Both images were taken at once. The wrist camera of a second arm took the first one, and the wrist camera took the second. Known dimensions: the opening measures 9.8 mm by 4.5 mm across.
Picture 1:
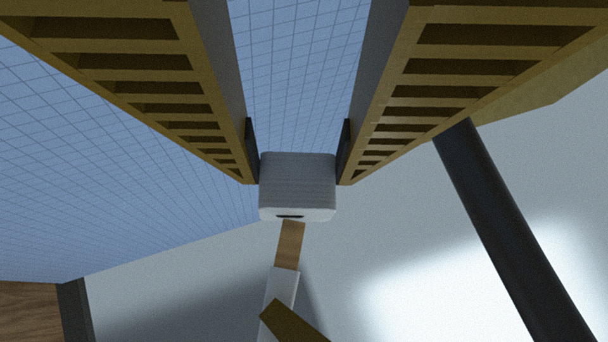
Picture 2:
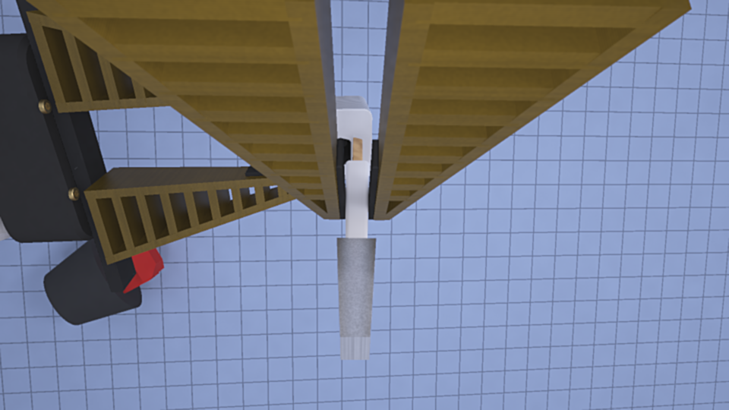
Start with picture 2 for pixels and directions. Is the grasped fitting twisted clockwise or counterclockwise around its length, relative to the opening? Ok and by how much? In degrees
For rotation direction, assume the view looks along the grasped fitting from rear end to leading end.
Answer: 0.0 degrees
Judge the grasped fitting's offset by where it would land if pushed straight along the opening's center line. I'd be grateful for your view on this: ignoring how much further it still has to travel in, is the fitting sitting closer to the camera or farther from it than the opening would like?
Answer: closer
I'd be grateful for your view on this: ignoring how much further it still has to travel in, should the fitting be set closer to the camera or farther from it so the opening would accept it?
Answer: farther
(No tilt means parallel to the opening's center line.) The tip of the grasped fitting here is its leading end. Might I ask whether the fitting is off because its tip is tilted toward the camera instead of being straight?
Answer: Yes
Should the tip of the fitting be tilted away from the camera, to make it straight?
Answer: Yes
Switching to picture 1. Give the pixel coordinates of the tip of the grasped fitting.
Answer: (294, 221)
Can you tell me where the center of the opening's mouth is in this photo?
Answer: (289, 216)
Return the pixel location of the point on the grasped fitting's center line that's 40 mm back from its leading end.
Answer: (272, 334)
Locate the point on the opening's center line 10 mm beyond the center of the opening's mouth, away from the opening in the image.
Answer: (289, 244)
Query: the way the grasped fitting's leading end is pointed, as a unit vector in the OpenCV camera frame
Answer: [0.18, -0.91, 0.39]
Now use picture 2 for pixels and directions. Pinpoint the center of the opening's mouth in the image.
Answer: (344, 151)
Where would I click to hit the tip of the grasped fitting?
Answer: (357, 147)
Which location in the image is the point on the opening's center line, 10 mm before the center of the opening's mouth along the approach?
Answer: (345, 161)
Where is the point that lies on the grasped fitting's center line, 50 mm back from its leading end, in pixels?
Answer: (356, 236)
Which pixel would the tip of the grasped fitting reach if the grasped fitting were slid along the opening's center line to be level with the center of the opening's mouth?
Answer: (357, 146)
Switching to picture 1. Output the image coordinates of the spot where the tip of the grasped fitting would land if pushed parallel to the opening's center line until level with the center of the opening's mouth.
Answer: (294, 219)
